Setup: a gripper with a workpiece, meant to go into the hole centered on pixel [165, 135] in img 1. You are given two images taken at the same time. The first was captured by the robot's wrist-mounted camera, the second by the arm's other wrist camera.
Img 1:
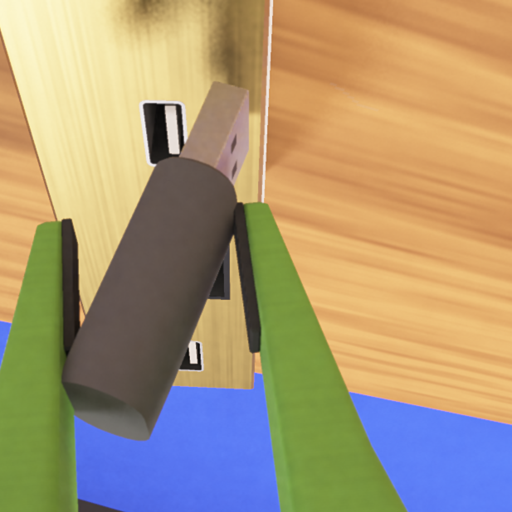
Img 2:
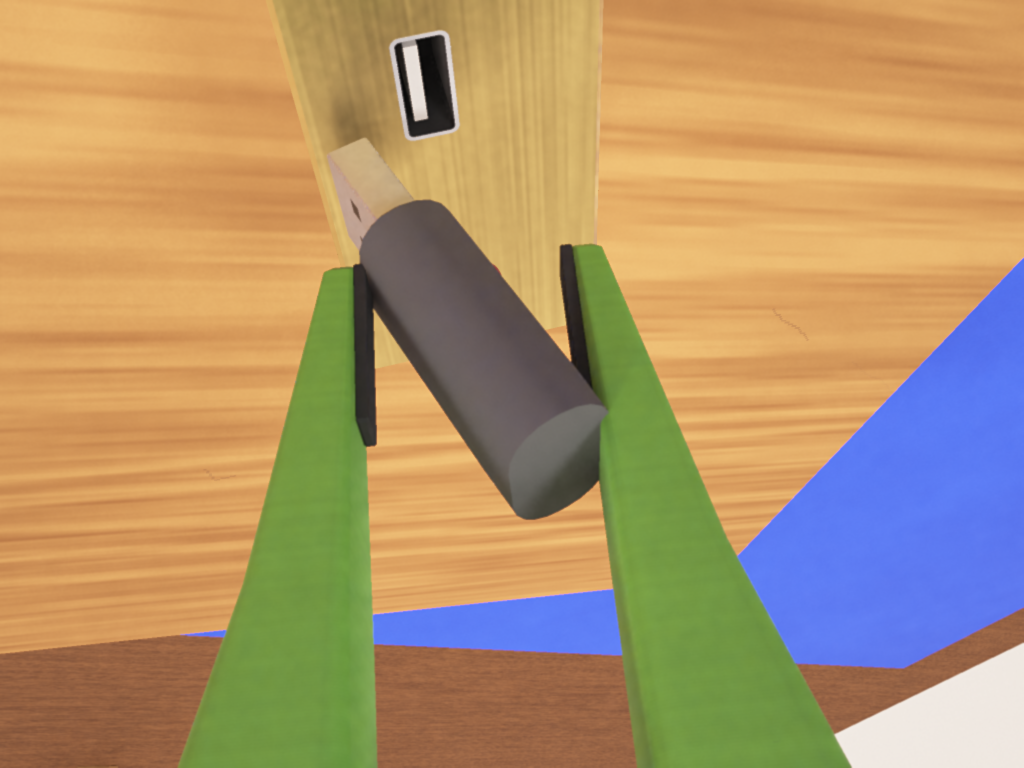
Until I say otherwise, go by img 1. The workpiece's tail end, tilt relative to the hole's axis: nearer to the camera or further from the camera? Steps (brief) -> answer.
If it were straight, the workpiece would be seen about 49° from end-on
It's seen about 55° from end-on
Its tail end leans 55 - 49 = 6° further from the camera, so its tip points nearer to the camera
So: further
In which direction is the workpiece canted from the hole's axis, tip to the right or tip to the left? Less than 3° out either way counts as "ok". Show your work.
Tip at x=232, y=115
30 mm back along its center line: x=141, y=326
If it were straight, that would be at x=218, y=331
The difference has a component of 77.7 px to the left
At about 9.23 px/mm, that's 77.7 / 9.23 = 8.4 mm
Its tail end leans asin(8.4 / 30) = 16° that way, so its tip points to the right
So: right
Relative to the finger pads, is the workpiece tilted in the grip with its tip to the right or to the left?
right
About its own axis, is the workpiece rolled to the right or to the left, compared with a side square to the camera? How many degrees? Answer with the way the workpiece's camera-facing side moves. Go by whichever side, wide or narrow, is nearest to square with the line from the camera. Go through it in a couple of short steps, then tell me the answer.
Across its tip, its midline runs from x=215, y=111 to x=249, y=120
Square to the camera, that would run from x=215, y=108 to x=249, y=123
So it's rolled about 15° to the left
So: left, 15°
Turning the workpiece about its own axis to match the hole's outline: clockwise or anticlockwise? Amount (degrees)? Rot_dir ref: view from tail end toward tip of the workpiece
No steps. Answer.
0°
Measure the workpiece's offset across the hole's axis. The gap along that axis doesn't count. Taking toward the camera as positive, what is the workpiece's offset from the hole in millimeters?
9.0 mm
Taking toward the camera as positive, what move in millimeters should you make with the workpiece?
-9.0 mm
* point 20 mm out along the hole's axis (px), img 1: x=151, y=262
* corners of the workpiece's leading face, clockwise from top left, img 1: x=213, y=78, x=249, y=88, x=249, y=149, x=216, y=140
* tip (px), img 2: x=356, y=187
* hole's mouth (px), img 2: x=426, y=88
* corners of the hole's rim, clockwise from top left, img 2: x=393, y=43, x=444, y=33, x=455, y=128, x=409, y=138
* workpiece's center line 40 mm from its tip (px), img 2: x=557, y=459
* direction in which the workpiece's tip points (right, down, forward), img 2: [-0.50, -0.67, 0.54]
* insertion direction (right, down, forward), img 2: [-0.24, -0.81, 0.53]
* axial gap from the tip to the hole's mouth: 3.5 mm
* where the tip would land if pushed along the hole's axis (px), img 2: x=351, y=164
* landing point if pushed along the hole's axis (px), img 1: x=233, y=93
